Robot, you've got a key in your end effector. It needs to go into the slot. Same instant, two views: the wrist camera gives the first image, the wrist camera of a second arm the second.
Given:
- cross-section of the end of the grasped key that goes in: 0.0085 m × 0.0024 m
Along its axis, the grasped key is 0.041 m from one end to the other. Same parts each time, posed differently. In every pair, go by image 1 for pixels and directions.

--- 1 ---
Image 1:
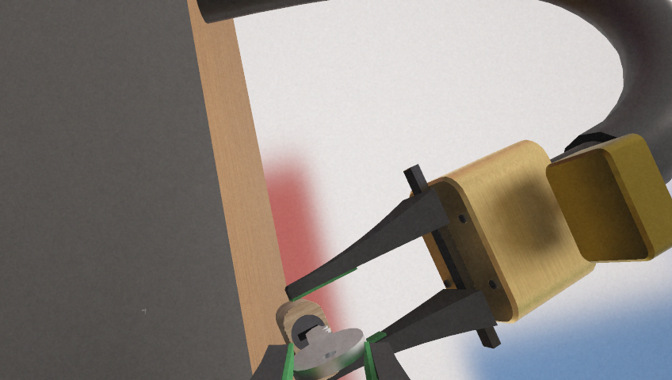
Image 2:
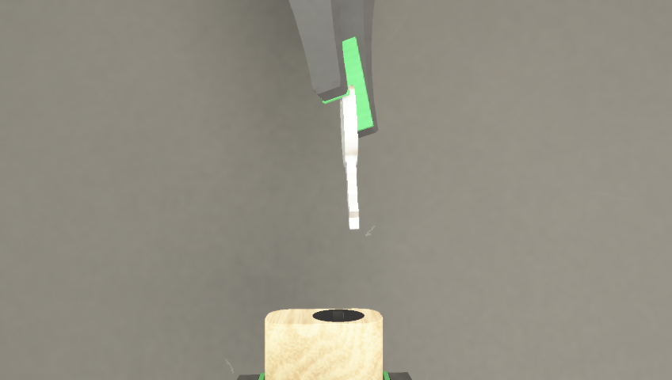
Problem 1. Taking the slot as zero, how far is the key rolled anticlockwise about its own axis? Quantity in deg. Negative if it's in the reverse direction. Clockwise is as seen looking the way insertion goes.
-0.6
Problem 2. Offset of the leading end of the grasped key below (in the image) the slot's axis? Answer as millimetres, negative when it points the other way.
-4.1
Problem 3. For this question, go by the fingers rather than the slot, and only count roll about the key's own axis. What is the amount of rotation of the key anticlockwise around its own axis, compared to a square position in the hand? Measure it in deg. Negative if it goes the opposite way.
22.5
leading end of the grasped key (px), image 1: (316, 330)
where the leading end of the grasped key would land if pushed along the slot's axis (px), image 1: (304, 322)
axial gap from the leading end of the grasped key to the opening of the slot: 23.9 mm

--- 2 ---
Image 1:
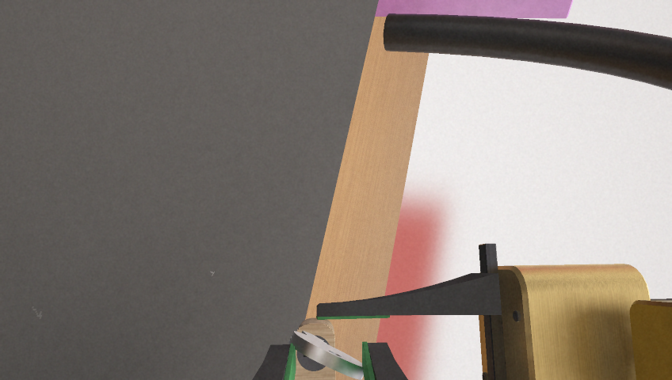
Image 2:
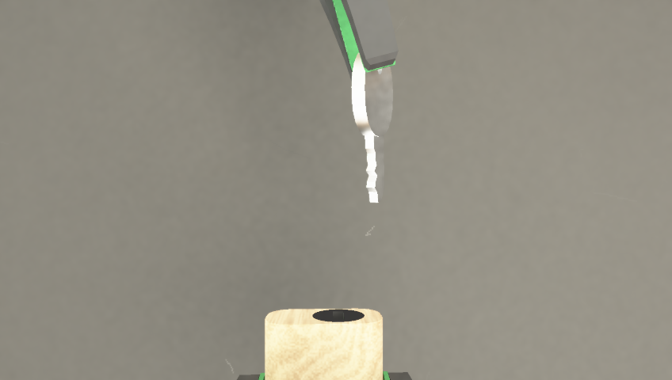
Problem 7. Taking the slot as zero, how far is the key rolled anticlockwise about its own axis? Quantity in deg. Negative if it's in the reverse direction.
-26.3
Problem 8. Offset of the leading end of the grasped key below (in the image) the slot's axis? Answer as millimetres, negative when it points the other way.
-10.6
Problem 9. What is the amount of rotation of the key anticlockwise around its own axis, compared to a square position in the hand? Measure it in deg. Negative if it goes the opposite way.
-26.5
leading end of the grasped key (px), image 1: (310, 337)
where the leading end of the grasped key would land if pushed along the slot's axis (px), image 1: (313, 327)
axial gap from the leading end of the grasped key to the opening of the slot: 31.6 mm

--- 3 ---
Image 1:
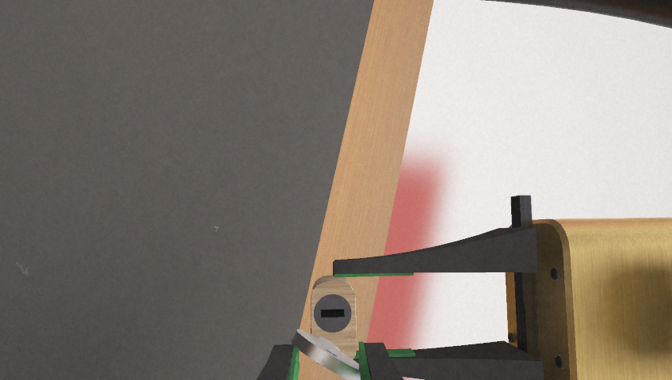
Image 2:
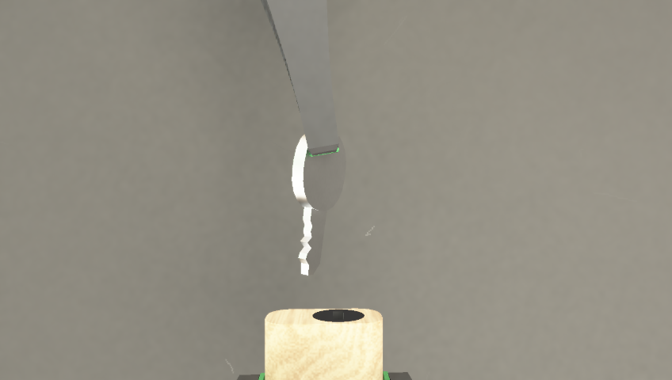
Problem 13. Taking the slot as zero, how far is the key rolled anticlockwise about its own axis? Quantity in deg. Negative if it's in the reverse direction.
-30.7
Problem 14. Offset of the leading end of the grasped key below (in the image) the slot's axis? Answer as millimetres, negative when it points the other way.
8.7
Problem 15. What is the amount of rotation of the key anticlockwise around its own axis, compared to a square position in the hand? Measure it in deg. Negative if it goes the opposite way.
-30.7
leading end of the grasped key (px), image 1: (327, 344)
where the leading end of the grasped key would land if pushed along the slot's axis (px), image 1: (327, 336)
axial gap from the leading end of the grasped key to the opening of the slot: 11.2 mm
